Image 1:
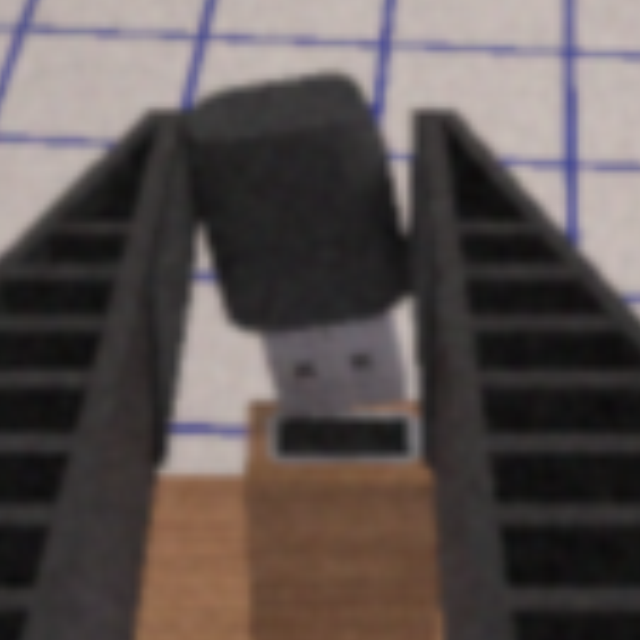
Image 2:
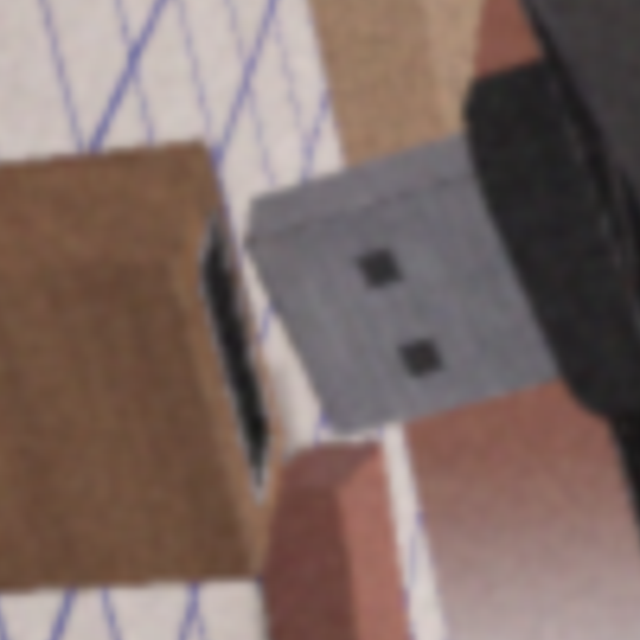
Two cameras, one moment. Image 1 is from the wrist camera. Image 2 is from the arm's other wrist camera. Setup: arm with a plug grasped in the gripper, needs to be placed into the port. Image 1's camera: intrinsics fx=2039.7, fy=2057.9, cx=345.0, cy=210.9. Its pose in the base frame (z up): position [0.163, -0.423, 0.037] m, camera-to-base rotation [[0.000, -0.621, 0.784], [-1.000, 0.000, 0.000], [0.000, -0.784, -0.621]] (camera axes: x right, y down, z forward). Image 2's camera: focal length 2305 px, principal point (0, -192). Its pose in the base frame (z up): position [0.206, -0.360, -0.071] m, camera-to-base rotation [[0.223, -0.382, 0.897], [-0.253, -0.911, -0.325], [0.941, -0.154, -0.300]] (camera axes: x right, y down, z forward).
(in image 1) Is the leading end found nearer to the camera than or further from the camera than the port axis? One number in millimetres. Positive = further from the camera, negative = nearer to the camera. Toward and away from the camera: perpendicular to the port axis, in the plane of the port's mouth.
2.9

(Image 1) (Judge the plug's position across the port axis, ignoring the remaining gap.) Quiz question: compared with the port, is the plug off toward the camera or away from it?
Away from it

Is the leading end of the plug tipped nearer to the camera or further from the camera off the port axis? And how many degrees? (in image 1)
nearer, 3°

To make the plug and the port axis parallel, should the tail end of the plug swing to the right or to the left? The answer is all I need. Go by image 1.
right

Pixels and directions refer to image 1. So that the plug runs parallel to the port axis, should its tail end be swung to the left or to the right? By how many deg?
right, 11°
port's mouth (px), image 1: (343, 437)
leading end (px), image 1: (344, 396)
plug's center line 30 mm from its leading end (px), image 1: (279, 130)
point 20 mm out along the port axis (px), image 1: (343, 271)
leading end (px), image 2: (291, 319)
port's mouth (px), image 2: (236, 355)
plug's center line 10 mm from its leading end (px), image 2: (484, 262)
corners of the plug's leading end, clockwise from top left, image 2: (247, 195), (340, 388), (336, 443), (240, 244)
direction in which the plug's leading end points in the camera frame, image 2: [-0.89, 0.34, 0.31]
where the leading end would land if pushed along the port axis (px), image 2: (244, 323)
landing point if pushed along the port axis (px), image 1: (344, 415)
